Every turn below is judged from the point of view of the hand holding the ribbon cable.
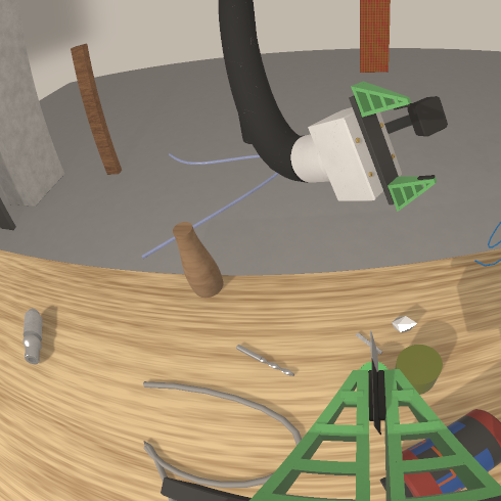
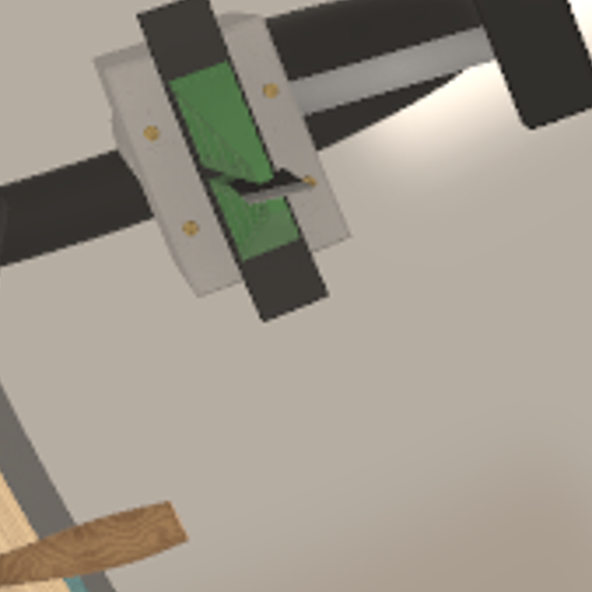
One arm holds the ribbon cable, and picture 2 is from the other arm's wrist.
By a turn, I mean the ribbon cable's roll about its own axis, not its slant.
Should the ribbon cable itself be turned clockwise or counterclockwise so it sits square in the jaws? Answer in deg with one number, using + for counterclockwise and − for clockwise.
-9

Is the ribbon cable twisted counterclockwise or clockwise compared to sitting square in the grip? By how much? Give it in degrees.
Counterclockwise, 9 deg
